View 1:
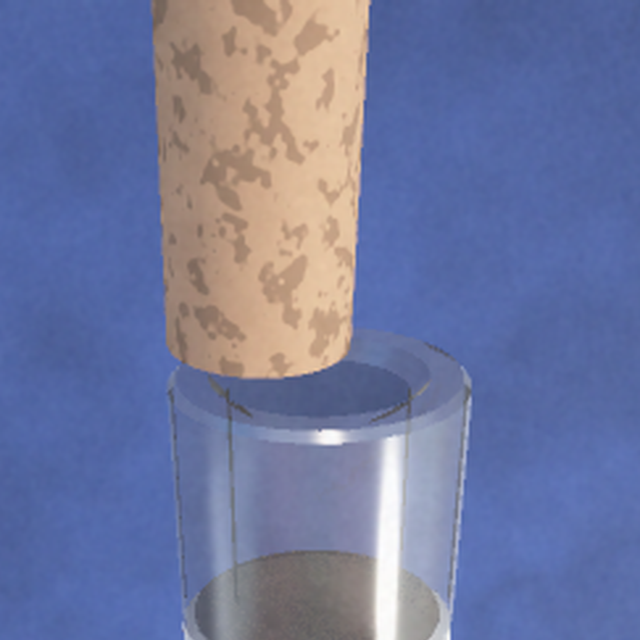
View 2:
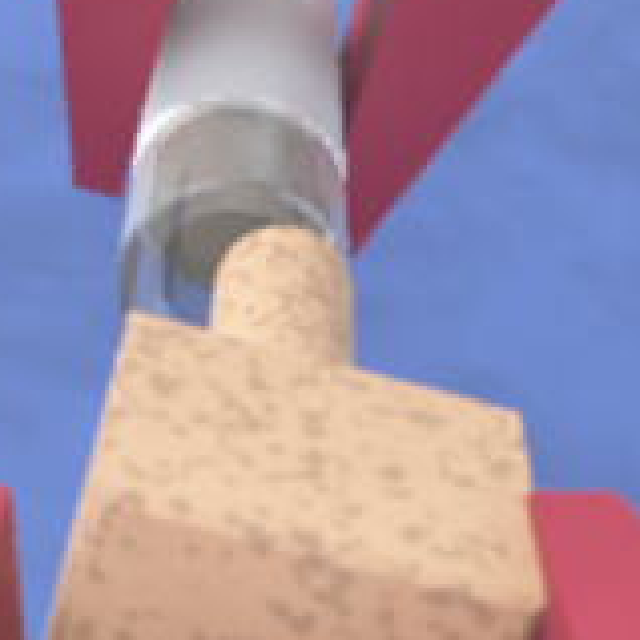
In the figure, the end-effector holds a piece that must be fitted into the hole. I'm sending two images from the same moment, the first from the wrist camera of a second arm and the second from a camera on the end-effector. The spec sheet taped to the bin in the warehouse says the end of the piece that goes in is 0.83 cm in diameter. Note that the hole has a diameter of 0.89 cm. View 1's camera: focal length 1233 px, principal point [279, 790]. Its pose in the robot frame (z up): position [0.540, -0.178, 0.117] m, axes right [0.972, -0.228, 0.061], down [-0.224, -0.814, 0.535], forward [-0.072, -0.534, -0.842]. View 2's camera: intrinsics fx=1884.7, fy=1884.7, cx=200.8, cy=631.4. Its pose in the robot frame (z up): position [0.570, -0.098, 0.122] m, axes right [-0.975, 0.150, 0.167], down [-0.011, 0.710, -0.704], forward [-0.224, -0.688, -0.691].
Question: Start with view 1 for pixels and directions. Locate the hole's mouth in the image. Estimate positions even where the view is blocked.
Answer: [319, 373]

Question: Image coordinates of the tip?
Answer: [258, 340]

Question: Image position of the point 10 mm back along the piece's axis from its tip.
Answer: [260, 92]

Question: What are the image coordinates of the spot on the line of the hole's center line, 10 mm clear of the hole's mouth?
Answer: [321, 140]

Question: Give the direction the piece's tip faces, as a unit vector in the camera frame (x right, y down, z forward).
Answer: [-0.02, 0.75, 0.66]

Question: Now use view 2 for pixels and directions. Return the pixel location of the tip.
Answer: [283, 291]

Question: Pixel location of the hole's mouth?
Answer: [232, 290]

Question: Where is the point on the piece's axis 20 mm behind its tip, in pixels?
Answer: [275, 454]

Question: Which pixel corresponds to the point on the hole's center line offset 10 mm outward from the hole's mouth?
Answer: [227, 370]

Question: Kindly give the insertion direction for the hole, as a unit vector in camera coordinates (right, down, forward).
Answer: [0.04, -0.61, 0.79]

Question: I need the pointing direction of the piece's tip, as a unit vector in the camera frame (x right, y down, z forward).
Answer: [0.06, -0.57, 0.82]

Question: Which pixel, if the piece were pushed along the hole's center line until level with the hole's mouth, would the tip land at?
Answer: [283, 274]

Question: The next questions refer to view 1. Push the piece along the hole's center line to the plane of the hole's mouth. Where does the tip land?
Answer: [259, 388]

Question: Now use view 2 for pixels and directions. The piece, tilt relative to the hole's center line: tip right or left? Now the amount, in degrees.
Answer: 1° right

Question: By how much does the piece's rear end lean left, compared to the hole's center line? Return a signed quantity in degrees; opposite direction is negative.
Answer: 1

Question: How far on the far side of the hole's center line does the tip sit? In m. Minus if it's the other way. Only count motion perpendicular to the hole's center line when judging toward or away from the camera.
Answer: -0.0012

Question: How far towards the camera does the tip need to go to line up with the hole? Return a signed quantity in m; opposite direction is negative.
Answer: -0.0012

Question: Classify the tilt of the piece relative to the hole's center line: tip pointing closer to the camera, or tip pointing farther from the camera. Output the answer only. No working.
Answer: Farther

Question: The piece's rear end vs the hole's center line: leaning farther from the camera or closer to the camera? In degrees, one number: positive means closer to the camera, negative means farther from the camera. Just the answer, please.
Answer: 3

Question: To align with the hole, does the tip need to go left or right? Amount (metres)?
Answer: 0.0031 m left

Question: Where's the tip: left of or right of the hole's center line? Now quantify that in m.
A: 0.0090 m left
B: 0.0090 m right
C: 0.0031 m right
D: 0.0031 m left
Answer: C

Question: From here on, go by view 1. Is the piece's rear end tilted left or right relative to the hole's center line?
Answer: Right

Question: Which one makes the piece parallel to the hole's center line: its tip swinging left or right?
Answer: Right
